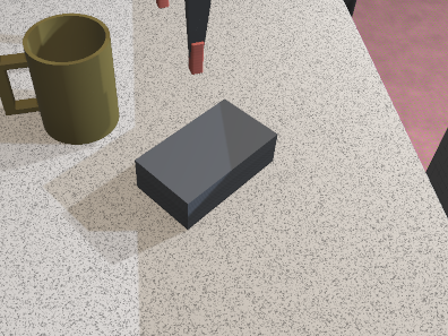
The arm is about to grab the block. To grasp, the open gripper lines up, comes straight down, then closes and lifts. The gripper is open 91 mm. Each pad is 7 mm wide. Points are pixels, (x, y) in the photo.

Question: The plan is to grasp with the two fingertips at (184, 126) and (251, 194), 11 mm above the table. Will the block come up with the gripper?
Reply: Yes.
